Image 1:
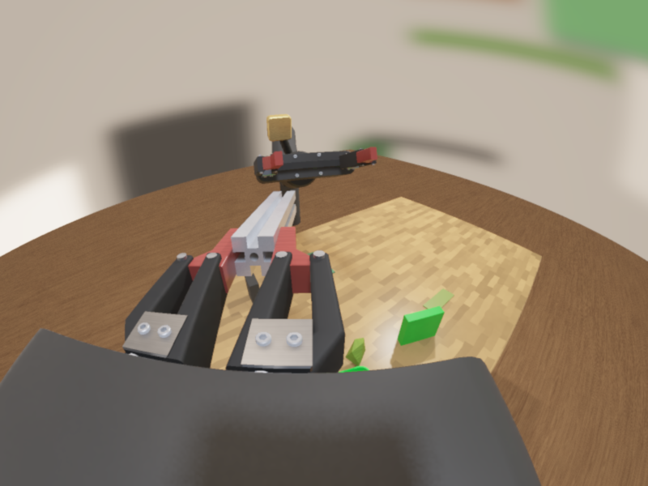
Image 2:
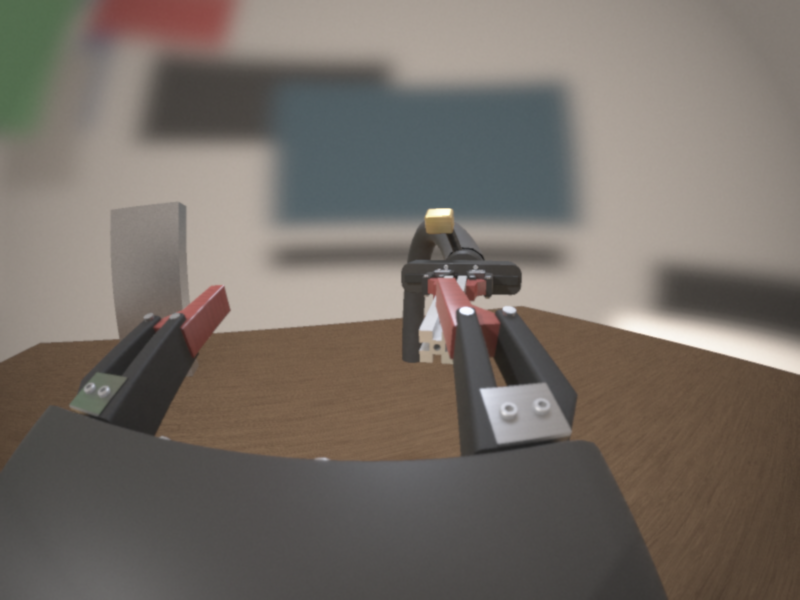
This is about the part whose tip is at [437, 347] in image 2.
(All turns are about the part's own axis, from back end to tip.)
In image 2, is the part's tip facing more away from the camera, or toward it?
Toward
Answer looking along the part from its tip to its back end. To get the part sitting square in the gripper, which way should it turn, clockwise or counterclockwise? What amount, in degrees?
0 degrees
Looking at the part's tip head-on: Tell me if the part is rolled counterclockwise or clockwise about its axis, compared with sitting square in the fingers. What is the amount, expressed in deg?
0 degrees
